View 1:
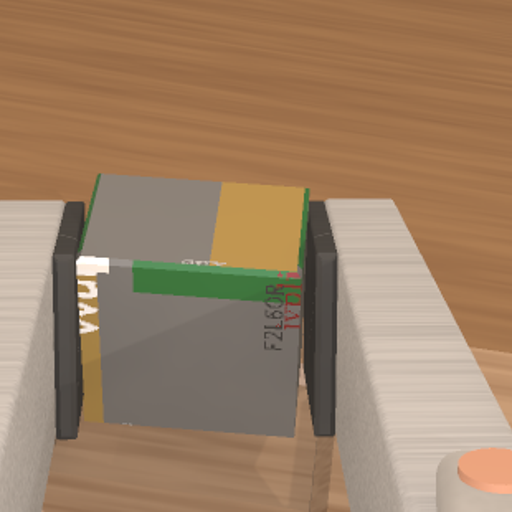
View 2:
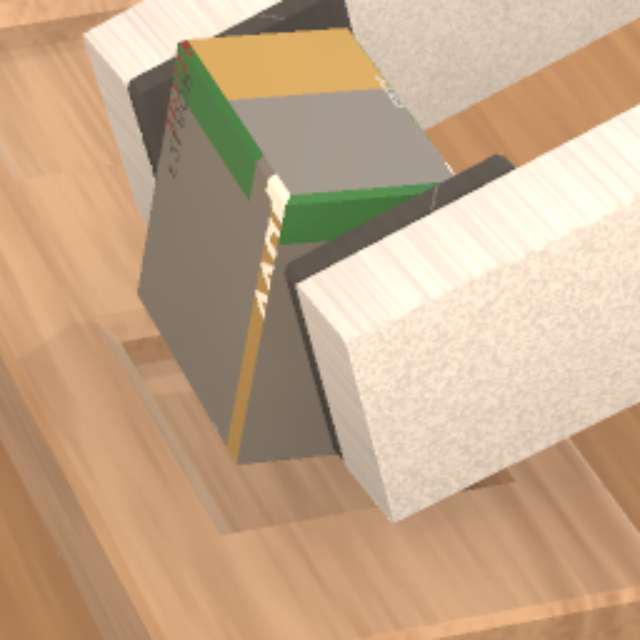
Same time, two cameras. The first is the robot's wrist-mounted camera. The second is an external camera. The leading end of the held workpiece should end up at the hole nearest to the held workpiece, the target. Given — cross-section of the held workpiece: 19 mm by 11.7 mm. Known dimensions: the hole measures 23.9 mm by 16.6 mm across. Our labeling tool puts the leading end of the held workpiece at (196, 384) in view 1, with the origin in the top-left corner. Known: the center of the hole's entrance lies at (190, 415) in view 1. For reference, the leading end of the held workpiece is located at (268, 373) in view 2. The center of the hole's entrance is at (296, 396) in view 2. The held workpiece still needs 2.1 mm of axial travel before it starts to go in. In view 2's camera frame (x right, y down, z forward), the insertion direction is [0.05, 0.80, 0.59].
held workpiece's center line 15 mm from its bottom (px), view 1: (195, 264)
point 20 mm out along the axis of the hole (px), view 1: (209, 239)
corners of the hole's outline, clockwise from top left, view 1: (81, 339), (325, 376), (311, 499), (43, 458)
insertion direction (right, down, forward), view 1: [-0.10, 0.87, 0.48]
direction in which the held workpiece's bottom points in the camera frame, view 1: [-0.01, 0.82, 0.57]
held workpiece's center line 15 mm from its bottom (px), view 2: (306, 178)
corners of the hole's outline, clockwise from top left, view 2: (120, 323), (353, 283), (485, 473), (234, 518)
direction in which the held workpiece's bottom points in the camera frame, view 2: [-0.08, 0.78, 0.63]
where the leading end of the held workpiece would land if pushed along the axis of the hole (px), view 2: (267, 400)
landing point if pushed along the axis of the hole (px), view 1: (194, 401)
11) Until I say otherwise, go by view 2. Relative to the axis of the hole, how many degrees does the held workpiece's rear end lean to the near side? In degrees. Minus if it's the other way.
+1
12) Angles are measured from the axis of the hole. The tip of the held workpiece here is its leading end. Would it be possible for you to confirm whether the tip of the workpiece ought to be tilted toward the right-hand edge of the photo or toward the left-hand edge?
It ought to be tilted toward the right-hand edge.
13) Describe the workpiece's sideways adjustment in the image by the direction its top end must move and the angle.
Left, 8°
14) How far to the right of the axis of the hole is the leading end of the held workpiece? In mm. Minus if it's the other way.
-2
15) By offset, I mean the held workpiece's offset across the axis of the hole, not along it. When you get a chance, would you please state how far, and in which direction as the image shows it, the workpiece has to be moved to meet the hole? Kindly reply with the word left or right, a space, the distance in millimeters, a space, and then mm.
right 2 mm
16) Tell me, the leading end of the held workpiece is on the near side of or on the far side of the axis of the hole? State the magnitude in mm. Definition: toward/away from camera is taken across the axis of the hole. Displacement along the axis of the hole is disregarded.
1 mm to the near side
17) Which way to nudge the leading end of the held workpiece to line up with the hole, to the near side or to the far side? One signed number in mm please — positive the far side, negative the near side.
+1
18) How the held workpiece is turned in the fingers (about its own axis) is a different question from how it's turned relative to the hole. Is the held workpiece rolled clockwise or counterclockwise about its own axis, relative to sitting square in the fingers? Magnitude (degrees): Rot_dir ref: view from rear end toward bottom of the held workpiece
7° clockwise
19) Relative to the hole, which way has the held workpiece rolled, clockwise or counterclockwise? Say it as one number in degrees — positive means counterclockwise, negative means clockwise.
+2
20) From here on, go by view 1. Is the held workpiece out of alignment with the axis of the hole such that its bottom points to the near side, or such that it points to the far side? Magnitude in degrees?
6° to the far side
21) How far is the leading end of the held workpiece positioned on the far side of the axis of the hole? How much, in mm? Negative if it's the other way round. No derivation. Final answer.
+2
